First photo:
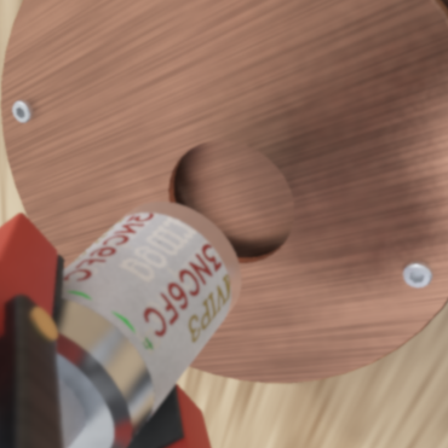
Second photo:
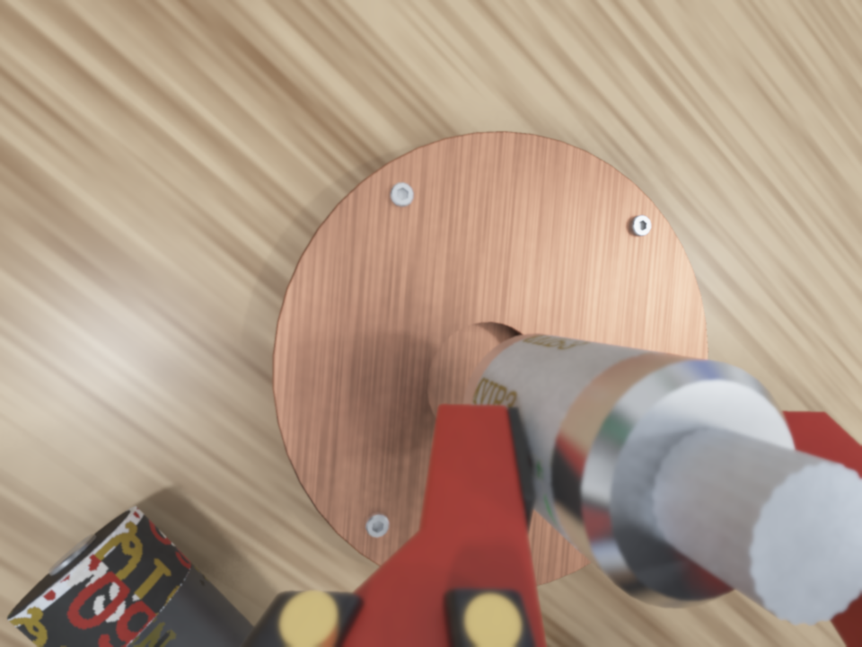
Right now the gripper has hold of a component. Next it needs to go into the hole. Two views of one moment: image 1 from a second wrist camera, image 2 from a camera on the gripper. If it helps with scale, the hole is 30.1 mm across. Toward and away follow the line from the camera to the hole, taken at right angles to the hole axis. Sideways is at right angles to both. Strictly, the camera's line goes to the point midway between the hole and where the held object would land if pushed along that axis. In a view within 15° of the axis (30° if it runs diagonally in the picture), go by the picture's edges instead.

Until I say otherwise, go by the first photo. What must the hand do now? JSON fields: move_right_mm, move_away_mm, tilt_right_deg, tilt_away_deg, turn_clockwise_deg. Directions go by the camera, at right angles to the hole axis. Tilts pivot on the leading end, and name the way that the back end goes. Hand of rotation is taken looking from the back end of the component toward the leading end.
{"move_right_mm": -0.5, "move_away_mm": -0.2, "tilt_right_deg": 0, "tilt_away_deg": 0, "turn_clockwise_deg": 0}
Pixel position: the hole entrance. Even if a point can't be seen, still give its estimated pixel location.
[228, 204]
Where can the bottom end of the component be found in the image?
[179, 261]
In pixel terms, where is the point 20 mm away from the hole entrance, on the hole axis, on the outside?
[188, 248]
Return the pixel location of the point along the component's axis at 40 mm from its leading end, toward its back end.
[68, 381]
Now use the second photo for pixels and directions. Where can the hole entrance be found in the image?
[487, 383]
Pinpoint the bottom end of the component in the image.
[528, 404]
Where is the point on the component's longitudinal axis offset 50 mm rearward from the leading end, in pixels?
[743, 508]
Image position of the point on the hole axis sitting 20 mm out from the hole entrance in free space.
[521, 399]
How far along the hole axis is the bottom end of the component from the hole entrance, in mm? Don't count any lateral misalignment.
24.5 mm
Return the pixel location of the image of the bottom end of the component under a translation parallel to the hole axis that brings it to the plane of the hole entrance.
[485, 383]
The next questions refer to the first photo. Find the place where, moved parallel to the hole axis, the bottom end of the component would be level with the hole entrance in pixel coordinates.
[229, 206]
